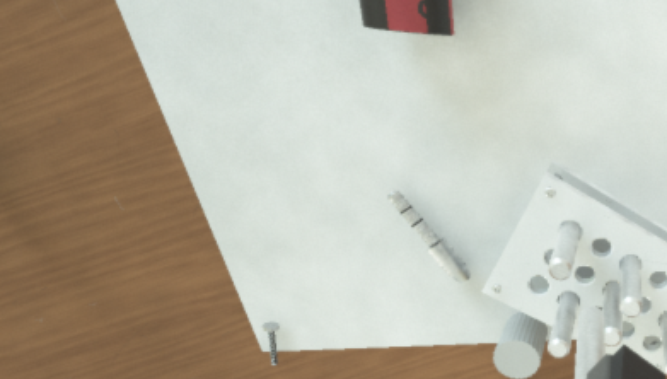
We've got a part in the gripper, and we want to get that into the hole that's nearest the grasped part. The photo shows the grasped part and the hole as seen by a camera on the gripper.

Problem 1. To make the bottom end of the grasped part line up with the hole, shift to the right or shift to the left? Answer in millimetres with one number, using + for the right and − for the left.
1

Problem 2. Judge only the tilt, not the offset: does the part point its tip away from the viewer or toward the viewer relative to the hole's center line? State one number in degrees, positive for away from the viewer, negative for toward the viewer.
1.3

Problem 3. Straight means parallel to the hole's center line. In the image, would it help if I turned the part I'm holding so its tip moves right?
Yes

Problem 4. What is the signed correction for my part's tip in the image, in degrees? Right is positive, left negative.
2.6°

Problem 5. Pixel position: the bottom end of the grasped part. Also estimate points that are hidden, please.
(591, 316)

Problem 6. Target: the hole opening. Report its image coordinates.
(601, 248)

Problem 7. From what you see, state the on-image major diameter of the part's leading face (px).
19

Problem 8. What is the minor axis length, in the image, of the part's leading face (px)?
16

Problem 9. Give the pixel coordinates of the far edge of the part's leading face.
(590, 324)

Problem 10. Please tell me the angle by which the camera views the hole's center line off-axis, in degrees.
20.9

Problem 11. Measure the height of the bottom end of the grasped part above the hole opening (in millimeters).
65

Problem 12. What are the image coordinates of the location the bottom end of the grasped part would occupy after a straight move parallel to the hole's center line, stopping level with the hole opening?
(599, 250)
